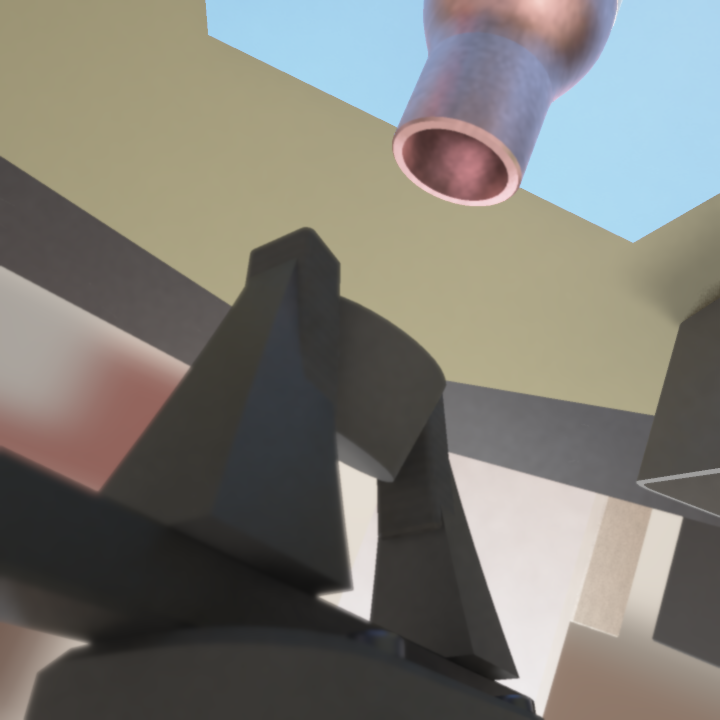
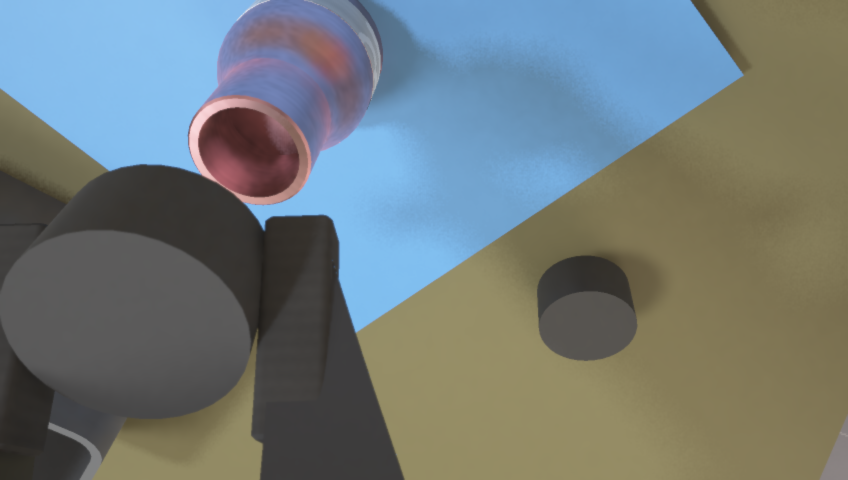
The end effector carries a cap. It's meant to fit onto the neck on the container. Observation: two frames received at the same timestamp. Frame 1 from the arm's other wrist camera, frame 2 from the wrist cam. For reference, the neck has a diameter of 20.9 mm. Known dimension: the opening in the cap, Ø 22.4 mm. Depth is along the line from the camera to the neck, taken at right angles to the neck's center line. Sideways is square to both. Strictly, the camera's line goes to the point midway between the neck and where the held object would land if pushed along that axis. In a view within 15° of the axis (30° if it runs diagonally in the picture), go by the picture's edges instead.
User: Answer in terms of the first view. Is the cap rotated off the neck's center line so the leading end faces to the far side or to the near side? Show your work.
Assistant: If it were straight, the cap would be seen about 75° from end-on
It's seen about 73° from end-on
Its rear end leans 75 - 73 = 2° to the near side, so its leading end points to the far side
Answer: far side
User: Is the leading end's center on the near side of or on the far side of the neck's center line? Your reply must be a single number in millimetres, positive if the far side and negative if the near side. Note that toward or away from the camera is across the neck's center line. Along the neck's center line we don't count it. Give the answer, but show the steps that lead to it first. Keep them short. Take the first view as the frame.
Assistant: The first view: leading end at (367, 342), neck at (454, 167)
The second view: leading end at (170, 255), neck at (248, 154)
Let g be the gap along the axis, d the offset away from the first view's camera, and s the offset to the right in the first view
s ≈ -2.1 mm
In the first view it looks 26.8 mm out along the axis: 0.84 g + 0.54 d + 0.01 s = 26.8
In the second view it looks -1.6 mm across the axis (right is positive): -1.0 d - 0.07 s = -1.6
Solving: g = 30.8 mm, d = 1.7 mm
Answer: 1.7
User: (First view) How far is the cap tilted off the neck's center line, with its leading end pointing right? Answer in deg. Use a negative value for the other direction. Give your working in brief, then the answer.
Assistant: Leading end at (367, 342)
10 mm back along its center line: (331, 400)
If it were straight, that would be at (341, 406)
The difference has a component of 10.9 px left
At about 7.08 px/mm, that's 10.9 / 7.08 = 1.5 mm
Its rear end leans asin(1.5 / 10) = 9° that way, so its leading end points right
Answer: 9
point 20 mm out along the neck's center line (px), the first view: (408, 279)
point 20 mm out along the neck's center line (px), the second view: (205, 224)
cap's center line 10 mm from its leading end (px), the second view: (144, 303)
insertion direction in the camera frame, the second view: [0.10, -0.60, 0.79]
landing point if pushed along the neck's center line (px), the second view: (246, 139)
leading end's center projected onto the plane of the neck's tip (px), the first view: (439, 168)
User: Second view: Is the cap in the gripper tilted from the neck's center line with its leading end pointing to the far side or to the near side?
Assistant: far side
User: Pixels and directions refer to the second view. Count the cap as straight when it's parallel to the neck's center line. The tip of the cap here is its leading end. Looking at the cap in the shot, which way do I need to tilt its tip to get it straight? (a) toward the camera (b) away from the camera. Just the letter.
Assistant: a
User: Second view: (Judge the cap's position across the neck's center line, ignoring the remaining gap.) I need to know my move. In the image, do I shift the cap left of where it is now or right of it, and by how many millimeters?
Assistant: Right of it, 1.6 mm
